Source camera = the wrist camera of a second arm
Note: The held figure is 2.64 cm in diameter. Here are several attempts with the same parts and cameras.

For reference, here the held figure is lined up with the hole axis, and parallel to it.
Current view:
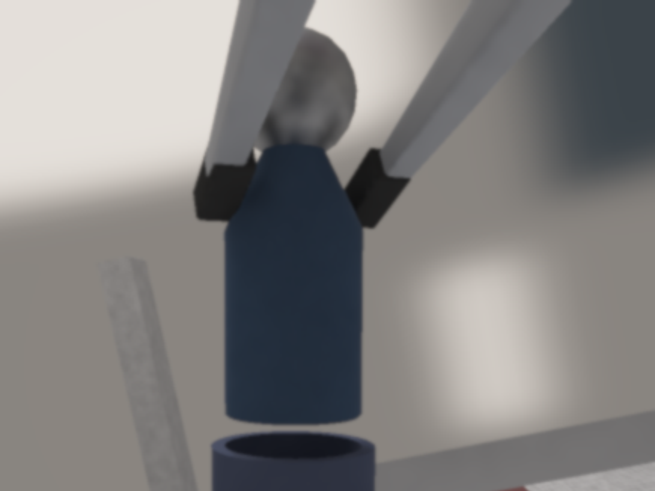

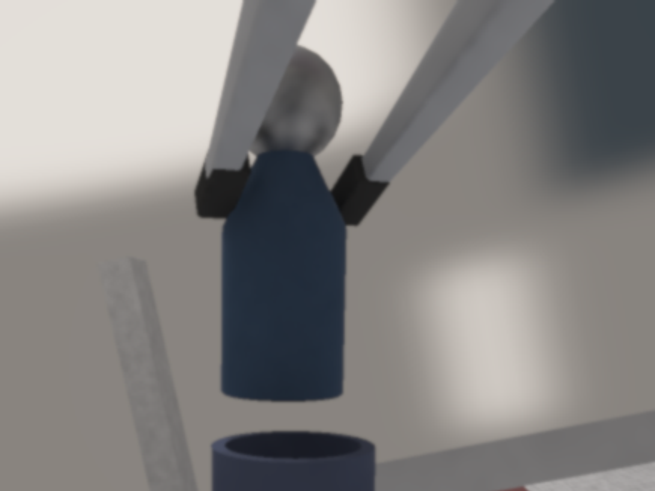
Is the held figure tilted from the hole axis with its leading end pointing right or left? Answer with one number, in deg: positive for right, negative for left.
-1

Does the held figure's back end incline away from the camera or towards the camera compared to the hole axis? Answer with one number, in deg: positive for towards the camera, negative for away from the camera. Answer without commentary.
1

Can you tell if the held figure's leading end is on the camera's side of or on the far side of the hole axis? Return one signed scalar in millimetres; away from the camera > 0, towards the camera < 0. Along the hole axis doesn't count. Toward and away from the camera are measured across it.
15.1

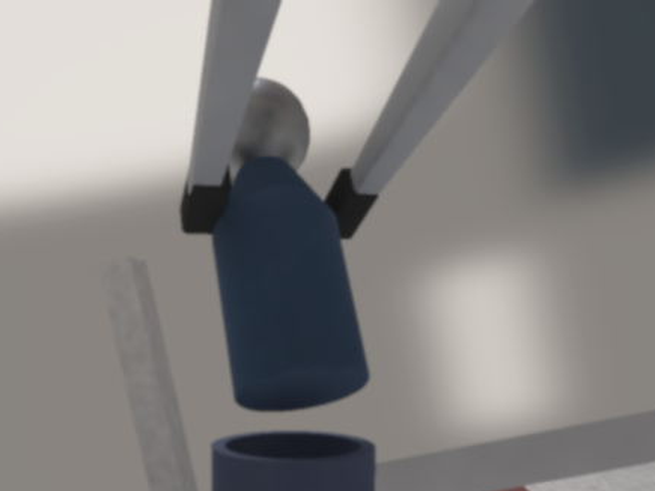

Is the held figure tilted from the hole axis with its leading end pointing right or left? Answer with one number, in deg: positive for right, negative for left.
10

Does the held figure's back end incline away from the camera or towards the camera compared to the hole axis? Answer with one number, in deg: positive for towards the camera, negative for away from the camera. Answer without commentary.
-23

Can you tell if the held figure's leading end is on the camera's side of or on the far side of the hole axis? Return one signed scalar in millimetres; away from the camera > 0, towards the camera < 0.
-0.7

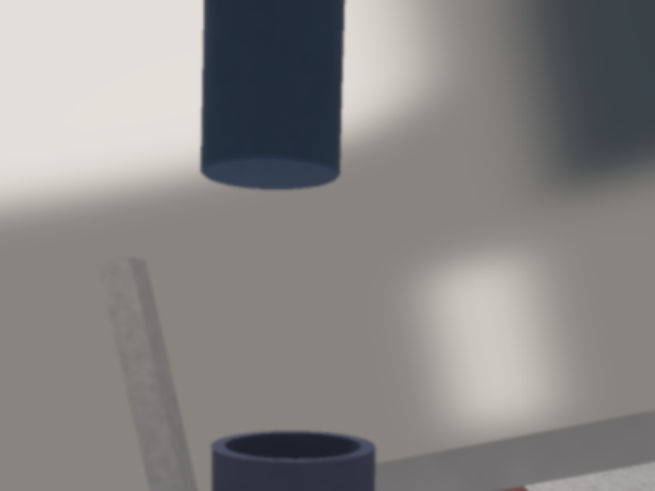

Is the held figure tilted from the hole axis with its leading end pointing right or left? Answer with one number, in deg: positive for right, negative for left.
-1

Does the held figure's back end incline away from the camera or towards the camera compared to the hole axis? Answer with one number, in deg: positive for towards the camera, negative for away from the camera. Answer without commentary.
-1

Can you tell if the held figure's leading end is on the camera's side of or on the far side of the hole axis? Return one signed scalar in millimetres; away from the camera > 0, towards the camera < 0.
-0.2

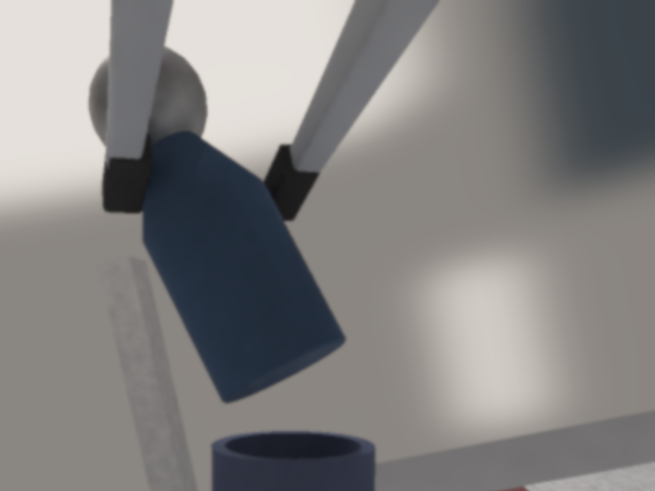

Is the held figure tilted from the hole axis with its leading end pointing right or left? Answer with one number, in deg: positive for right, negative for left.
27

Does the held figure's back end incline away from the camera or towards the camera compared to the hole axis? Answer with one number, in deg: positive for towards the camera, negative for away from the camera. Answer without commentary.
-11

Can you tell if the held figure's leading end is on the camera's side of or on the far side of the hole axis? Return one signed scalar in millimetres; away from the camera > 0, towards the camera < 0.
-2.2

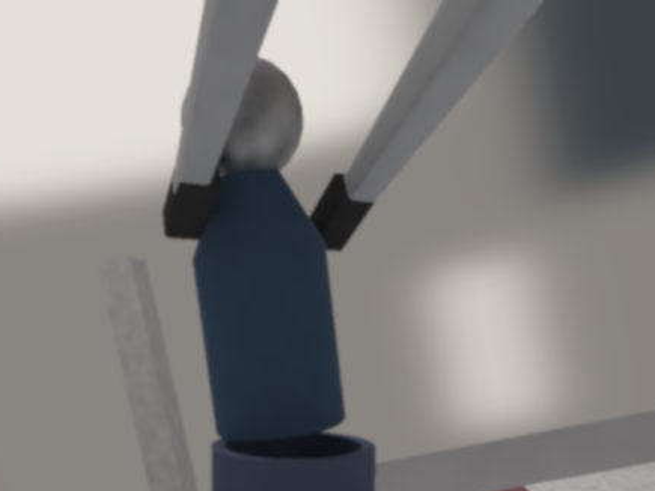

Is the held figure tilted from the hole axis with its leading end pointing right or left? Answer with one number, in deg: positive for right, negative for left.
7

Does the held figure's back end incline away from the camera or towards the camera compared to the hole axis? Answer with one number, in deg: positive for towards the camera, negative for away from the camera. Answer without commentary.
3

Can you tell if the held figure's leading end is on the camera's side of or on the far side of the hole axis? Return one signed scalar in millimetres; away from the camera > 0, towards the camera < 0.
6.0

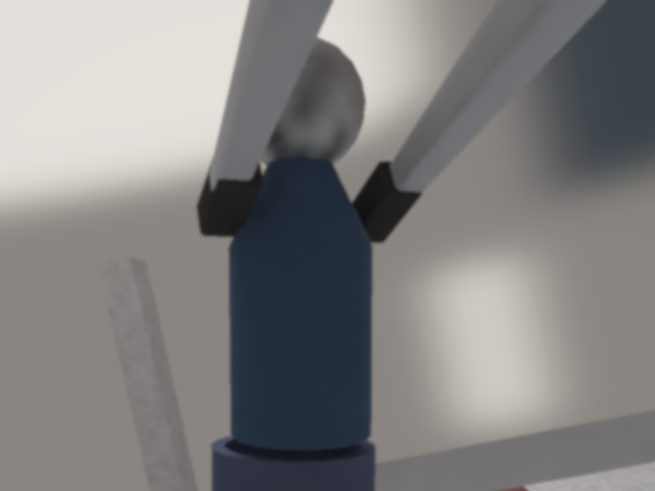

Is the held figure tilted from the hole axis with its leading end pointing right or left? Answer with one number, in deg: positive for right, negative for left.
0

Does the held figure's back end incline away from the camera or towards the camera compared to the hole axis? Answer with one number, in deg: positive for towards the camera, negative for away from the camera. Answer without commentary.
1

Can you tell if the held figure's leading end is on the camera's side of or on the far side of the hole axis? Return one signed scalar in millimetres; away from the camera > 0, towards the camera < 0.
-3.7

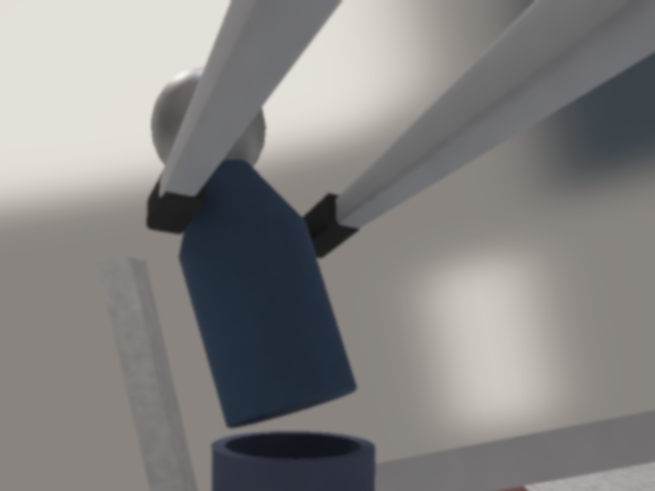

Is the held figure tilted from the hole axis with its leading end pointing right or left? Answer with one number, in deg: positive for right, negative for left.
17

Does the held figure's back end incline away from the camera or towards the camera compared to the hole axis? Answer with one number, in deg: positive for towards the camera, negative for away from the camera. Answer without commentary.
-12

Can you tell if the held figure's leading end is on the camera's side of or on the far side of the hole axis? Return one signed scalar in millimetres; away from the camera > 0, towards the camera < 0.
0.0
